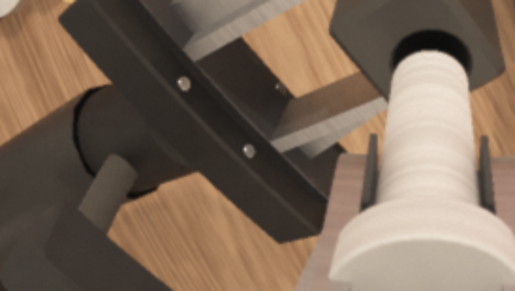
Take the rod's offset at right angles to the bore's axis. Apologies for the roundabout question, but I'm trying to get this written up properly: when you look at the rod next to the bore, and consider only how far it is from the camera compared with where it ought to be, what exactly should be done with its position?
Move it closer to the camera
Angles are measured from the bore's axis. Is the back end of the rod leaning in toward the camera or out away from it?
toward
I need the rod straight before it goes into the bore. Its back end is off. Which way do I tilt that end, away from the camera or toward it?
Away from the camera.
